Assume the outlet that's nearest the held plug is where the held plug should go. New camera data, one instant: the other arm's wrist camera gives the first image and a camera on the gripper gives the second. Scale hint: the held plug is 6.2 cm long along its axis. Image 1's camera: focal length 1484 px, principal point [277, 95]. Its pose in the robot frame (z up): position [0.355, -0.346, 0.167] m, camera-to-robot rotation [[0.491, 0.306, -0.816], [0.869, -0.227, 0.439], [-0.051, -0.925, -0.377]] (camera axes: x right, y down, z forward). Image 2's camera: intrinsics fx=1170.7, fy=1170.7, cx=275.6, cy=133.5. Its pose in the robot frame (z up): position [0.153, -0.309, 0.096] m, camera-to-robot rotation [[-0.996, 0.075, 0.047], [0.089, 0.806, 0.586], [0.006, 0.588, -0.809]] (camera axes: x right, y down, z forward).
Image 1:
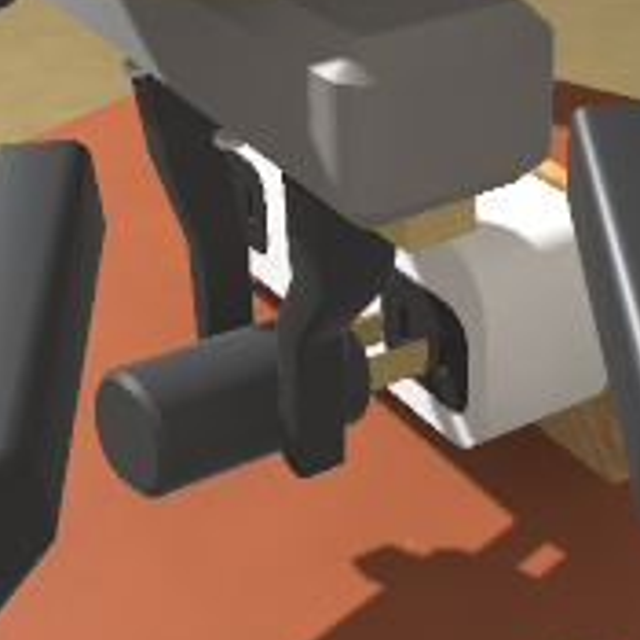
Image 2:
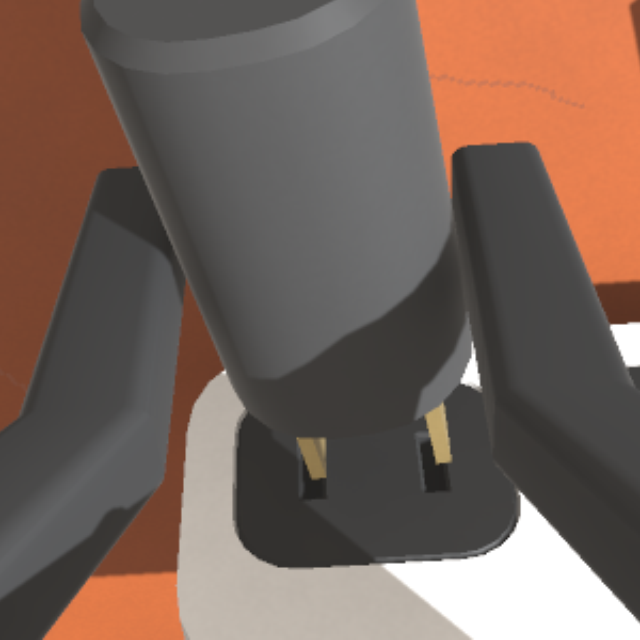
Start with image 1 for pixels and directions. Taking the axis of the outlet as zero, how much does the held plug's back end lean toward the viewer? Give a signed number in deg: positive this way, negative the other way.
10
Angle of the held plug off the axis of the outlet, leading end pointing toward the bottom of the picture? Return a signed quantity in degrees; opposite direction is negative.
1
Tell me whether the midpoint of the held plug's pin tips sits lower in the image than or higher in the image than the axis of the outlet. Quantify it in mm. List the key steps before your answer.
Leading end at [403, 340], outlet at [422, 339]
Gap along the axis ≈ 3.7 mm
Pushed straight in, it lands at [419, 334]
Its miss has a component of 5.1 px toward the top of the picture
Scale that way ≈ 5.36 px/mm
Offset = 5.1 / 5.36 = 1.0 mm
Answer: Higher, 1.0 mm
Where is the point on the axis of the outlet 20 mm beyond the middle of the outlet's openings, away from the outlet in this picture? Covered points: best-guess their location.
[332, 371]
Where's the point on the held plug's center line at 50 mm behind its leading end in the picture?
[183, 415]
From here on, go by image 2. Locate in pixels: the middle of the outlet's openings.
[371, 464]
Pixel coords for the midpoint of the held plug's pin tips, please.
[379, 445]
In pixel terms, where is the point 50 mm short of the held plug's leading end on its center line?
[272, 82]
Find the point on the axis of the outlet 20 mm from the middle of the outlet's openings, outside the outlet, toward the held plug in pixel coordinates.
[363, 330]
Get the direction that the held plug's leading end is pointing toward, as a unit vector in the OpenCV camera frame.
[0.22, 0.72, 0.66]
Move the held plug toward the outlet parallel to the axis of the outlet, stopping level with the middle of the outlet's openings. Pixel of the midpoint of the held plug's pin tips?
[380, 468]
